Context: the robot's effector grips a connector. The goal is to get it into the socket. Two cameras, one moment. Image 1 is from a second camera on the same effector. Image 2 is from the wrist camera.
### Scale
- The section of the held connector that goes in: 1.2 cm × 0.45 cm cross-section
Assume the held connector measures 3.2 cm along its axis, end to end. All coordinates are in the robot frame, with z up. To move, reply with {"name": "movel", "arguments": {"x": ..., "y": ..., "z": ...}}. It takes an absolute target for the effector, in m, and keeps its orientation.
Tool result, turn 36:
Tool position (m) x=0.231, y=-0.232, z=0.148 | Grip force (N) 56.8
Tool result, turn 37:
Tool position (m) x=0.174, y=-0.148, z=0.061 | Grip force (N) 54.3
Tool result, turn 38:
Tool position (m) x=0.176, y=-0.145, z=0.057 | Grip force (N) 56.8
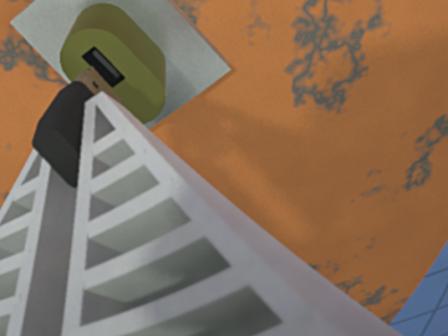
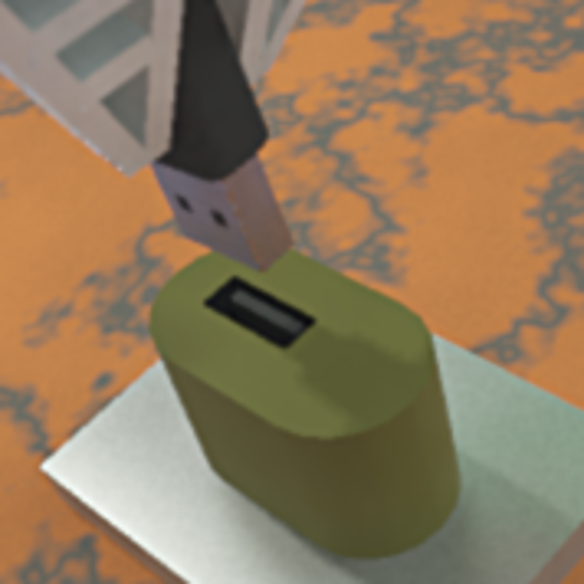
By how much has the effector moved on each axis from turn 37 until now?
x=0.002, y=0.003, z=-0.004
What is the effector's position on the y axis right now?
-0.145
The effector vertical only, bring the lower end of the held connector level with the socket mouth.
{"name": "movel", "arguments": {"x": 0.176, "y": -0.145, "z": 0.047}}
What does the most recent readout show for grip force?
56.8 N
